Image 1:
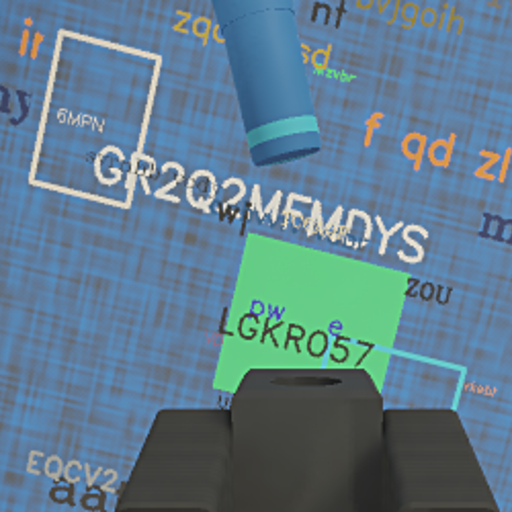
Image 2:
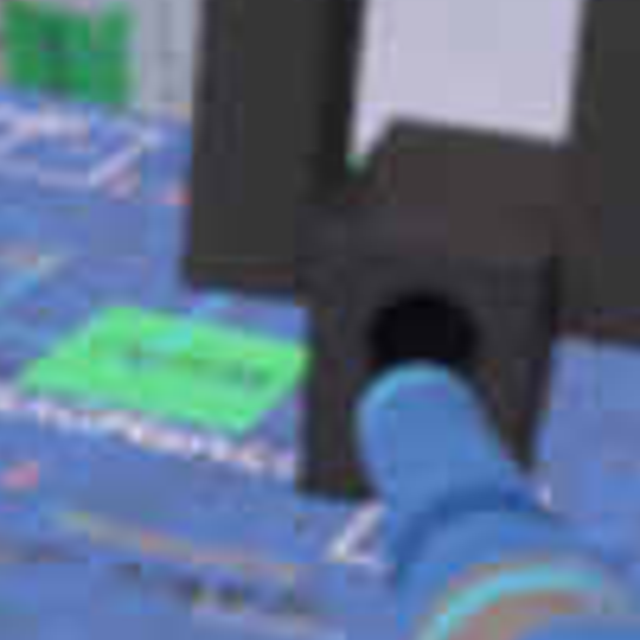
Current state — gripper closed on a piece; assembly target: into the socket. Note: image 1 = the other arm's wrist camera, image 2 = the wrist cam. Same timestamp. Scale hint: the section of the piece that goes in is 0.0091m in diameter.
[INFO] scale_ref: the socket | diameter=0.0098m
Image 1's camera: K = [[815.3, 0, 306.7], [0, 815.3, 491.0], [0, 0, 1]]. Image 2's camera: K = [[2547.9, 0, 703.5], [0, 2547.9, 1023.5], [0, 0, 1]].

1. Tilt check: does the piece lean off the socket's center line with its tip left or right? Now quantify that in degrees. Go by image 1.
13° right
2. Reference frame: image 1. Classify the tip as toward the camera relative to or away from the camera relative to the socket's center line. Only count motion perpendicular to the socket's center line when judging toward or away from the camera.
toward
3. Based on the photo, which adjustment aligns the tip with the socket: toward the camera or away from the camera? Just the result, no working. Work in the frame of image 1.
away
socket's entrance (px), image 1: (305, 380)
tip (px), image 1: (287, 157)
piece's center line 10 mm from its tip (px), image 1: (269, 73)
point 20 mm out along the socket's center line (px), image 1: (305, 230)
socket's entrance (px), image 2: (423, 350)
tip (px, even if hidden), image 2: (418, 426)
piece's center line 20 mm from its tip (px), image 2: (457, 514)
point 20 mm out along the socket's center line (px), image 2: (398, 409)
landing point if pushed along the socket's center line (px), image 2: (452, 339)
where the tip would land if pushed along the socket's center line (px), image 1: (289, 382)
